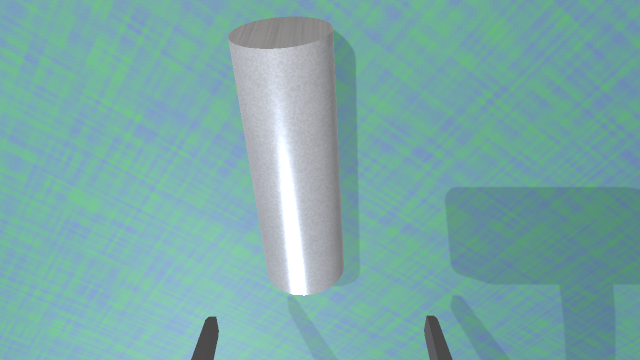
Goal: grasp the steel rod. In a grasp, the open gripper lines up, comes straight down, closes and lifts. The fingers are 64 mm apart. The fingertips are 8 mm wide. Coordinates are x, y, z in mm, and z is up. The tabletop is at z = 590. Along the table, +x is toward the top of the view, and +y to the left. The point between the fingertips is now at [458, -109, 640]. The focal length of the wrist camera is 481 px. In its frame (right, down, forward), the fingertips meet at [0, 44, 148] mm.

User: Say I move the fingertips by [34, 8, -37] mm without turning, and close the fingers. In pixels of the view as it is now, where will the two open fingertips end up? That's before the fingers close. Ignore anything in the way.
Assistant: [199, 167] and [391, 166]

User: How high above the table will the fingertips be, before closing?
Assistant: 13 mm

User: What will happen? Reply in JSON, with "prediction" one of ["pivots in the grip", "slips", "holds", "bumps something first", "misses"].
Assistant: {"prediction": "holds"}

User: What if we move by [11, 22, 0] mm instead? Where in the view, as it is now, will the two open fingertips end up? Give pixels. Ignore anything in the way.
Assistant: [139, 299] and [355, 298]
